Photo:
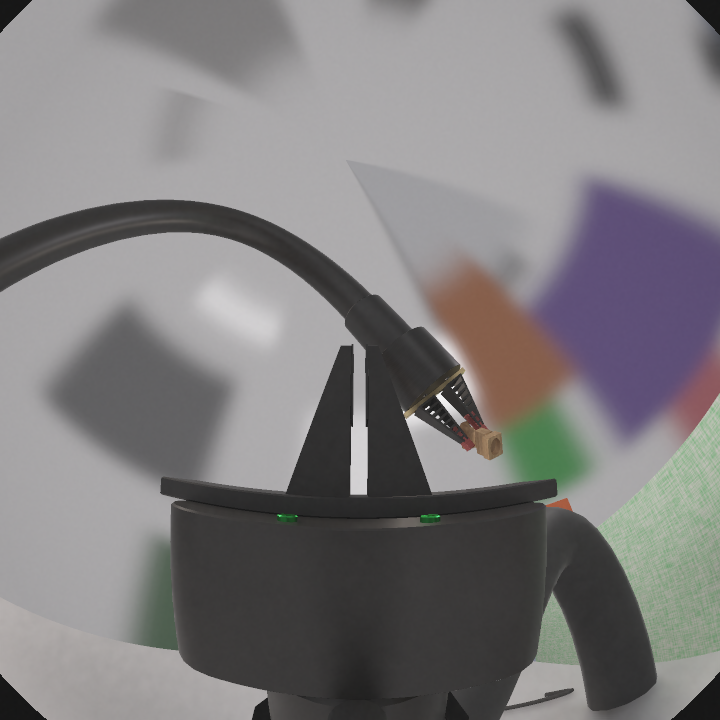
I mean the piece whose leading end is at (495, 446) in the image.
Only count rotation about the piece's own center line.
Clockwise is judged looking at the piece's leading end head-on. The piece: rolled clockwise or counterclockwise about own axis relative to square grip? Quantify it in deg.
Clockwise, 19°
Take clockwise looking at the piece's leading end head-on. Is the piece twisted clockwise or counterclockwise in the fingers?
Clockwise
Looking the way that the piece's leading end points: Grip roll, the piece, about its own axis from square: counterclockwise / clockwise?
Counterclockwise
